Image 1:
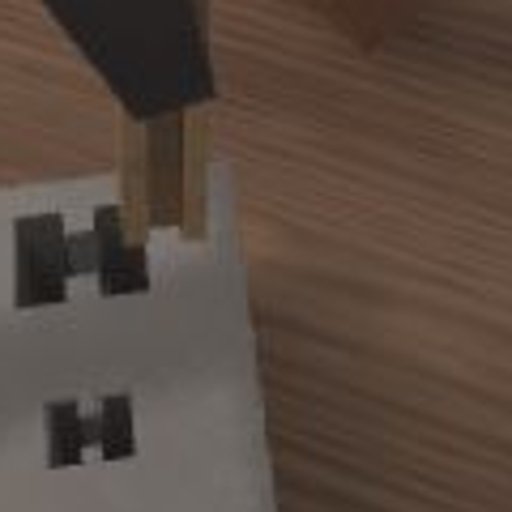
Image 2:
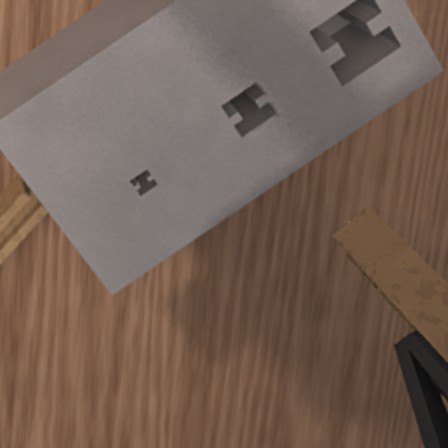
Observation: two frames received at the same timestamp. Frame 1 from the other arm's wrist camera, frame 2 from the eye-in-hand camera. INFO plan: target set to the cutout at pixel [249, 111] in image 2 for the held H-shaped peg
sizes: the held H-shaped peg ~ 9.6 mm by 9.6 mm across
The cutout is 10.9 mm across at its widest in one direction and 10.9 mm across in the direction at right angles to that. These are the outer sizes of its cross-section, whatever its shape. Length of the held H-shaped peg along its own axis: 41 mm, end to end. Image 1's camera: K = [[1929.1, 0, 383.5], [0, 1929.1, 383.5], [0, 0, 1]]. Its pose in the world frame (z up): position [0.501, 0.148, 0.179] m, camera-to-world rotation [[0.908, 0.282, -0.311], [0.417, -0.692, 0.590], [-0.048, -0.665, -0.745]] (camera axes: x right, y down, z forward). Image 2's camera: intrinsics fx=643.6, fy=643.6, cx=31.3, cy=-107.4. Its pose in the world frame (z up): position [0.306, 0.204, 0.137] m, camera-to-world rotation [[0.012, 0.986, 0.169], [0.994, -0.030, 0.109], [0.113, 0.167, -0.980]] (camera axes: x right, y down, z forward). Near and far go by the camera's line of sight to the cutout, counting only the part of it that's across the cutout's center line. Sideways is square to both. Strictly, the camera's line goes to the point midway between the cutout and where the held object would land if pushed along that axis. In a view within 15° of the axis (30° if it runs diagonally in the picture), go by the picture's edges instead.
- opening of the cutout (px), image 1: (89, 428)
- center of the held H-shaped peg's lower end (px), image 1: (161, 218)
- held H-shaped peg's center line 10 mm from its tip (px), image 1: (161, 151)
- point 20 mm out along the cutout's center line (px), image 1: (63, 322)
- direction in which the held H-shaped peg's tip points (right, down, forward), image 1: [-0.07, 0.71, 0.70]
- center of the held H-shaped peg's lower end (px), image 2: (358, 233)
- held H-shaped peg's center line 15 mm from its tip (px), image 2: (414, 291)
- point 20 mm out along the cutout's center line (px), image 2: (288, 154)
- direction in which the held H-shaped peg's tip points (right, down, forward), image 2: [-0.23, -0.24, 0.94]
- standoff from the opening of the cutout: 33 mm
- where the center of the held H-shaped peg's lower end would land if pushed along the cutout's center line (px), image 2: (281, 146)
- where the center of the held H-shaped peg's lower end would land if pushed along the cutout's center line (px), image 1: (195, 402)
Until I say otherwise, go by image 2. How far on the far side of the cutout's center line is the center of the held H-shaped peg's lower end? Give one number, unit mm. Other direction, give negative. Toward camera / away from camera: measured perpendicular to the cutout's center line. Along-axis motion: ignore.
14
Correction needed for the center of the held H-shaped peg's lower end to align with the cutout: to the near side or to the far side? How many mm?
near side, 14 mm
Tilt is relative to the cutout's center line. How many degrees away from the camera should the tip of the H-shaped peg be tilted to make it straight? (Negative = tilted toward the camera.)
8°
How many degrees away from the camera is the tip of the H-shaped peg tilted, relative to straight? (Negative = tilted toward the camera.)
-8°
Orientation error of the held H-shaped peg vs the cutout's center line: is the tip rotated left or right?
left
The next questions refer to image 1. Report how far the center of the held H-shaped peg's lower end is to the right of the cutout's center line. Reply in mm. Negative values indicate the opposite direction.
14
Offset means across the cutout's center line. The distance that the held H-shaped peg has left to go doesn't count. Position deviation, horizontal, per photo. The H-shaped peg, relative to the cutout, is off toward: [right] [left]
Right
